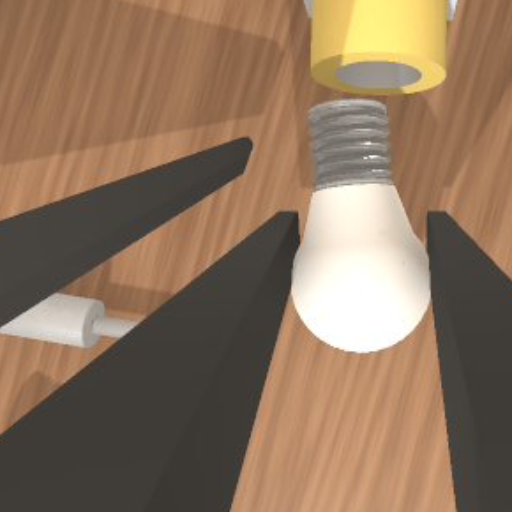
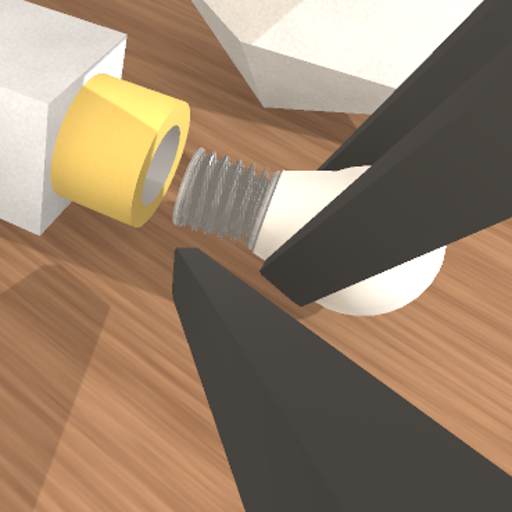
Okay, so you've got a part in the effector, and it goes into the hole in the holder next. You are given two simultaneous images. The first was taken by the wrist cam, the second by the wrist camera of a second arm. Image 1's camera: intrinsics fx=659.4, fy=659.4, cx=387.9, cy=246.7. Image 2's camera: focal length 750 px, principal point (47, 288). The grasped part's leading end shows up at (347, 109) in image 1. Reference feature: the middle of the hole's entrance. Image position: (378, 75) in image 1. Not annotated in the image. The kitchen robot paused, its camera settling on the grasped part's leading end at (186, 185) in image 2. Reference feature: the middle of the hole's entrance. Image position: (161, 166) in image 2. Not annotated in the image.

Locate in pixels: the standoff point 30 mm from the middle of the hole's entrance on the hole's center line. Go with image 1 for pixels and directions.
(376, 217)

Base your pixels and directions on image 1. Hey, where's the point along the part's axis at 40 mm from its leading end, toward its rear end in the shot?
(363, 304)

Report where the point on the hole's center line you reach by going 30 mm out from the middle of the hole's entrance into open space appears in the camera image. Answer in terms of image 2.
(296, 218)

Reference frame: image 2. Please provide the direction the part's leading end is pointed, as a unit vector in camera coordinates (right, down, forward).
[-0.91, -0.34, 0.26]

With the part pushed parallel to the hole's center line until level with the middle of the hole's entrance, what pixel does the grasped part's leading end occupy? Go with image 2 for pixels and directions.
(150, 172)

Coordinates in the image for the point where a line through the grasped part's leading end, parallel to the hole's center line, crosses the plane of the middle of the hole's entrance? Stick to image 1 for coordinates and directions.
(347, 71)

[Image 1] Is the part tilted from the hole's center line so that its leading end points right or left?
left

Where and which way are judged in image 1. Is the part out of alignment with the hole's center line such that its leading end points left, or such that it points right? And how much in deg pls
left, 6°

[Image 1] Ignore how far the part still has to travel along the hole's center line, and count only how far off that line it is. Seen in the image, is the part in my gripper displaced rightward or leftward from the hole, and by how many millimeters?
Leftward, 6.4 mm

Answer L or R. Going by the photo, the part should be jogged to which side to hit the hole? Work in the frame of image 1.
R

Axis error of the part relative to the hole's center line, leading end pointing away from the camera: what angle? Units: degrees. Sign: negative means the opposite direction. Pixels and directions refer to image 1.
0

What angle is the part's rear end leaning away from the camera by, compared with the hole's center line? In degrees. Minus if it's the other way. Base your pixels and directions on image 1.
0

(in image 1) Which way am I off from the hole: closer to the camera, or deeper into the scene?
Closer to the camera.
